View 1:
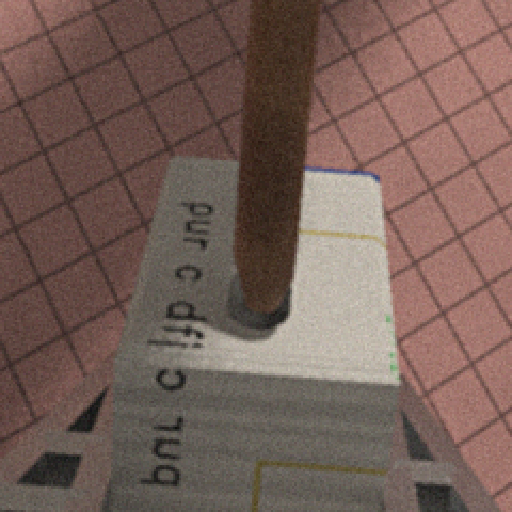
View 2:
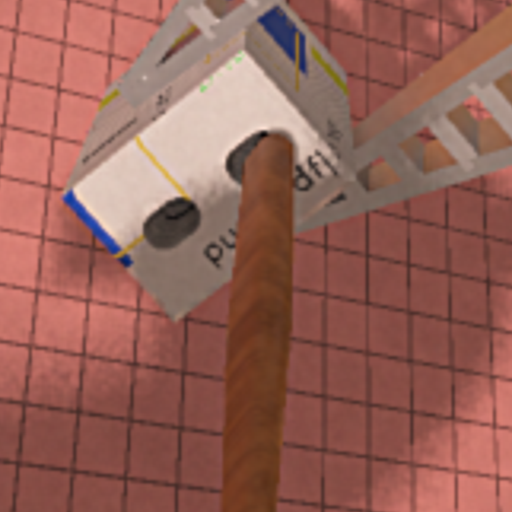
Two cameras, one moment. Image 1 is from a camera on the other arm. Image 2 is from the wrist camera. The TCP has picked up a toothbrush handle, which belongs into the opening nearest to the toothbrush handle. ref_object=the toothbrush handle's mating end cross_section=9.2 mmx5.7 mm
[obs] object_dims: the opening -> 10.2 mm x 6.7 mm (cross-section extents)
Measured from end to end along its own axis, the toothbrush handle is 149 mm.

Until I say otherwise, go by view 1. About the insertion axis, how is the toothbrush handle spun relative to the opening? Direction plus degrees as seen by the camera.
CCW 13°
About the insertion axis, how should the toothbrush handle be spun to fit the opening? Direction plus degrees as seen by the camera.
CW 13°
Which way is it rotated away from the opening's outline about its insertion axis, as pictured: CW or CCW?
CCW
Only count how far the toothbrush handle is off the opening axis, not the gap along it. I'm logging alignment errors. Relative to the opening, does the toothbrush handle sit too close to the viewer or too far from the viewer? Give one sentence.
It sits too close to the viewer.
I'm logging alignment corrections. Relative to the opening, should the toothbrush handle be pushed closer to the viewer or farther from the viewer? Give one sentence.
It should be pushed farther from the viewer.
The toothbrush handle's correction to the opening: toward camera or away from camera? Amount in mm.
Away from camera, 3.1 mm.
